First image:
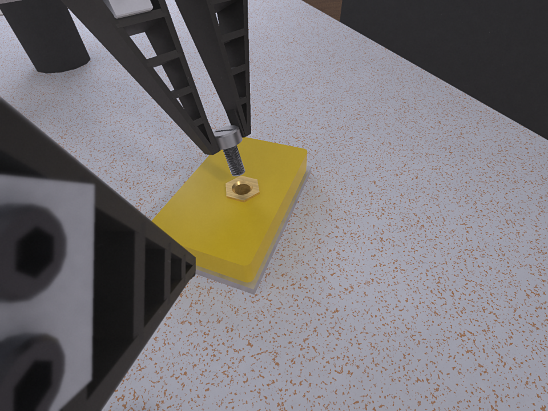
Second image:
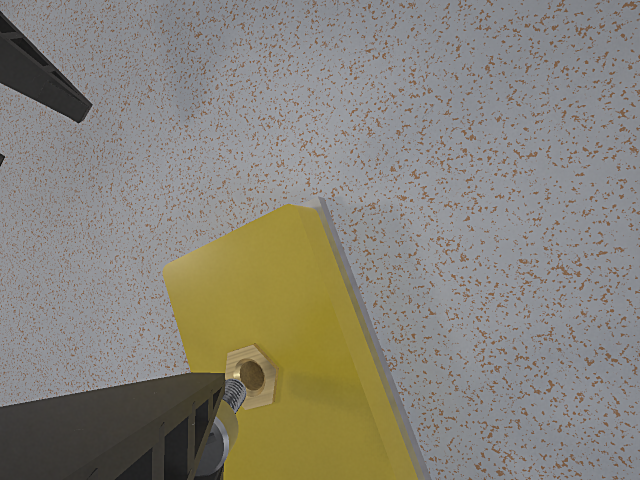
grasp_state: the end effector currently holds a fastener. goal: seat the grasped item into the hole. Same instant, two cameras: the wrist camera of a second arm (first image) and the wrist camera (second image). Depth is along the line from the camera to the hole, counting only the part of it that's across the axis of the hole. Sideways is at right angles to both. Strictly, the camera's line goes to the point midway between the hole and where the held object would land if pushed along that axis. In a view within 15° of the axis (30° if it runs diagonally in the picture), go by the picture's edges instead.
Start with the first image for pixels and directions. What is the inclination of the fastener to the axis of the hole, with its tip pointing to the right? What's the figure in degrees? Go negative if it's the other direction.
10

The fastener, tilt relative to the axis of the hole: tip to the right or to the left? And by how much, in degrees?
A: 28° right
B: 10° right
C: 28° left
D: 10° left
B

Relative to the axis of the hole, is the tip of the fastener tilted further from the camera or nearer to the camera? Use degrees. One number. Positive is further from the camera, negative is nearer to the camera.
-15

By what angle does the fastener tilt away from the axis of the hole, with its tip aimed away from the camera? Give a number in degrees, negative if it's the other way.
-15

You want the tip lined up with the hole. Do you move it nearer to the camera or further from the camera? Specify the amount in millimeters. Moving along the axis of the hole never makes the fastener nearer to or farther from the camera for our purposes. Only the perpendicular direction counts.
1.5 mm nearer
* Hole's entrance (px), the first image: (242, 187)
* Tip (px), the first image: (238, 173)
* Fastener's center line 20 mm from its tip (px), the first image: (229, 146)
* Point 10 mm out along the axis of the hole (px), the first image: (240, 176)
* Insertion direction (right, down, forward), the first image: [0.03, 0.69, 0.72]
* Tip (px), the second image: (233, 391)
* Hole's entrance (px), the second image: (249, 377)
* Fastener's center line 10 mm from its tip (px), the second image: (222, 405)
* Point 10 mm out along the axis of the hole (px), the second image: (233, 387)
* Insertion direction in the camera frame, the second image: [0.40, 0.00, 0.92]
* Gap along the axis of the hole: 12.0 mm
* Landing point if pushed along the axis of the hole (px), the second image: (253, 378)
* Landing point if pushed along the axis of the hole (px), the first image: (240, 186)
